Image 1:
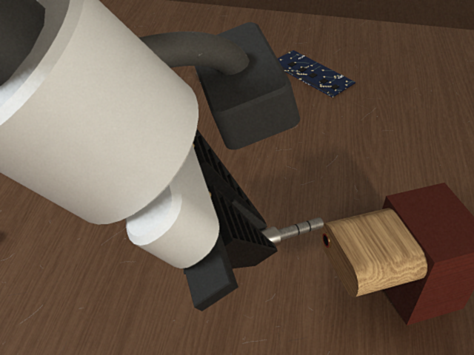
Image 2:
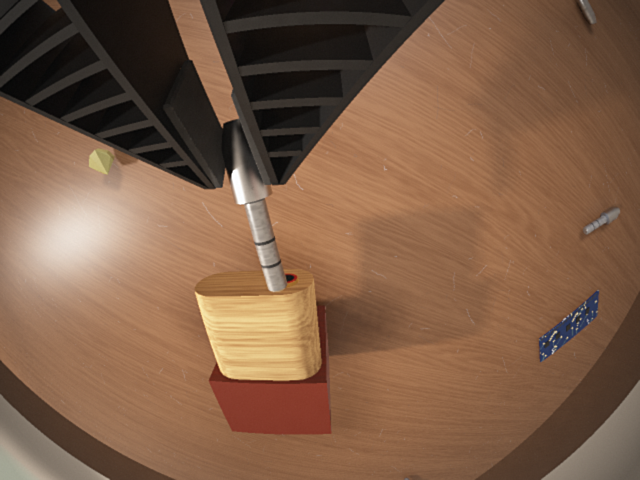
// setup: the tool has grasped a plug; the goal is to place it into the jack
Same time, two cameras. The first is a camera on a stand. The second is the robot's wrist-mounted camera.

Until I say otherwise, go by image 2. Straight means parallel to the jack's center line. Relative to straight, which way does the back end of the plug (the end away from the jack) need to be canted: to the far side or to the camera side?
Far side

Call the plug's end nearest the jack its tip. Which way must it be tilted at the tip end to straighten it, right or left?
left

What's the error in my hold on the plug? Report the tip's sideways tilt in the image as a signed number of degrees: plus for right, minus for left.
7°

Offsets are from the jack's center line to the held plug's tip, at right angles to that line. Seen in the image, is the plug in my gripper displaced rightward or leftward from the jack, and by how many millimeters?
Leftward, 3 mm

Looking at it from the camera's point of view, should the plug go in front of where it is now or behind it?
behind

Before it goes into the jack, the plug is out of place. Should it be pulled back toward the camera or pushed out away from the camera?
Pushed out
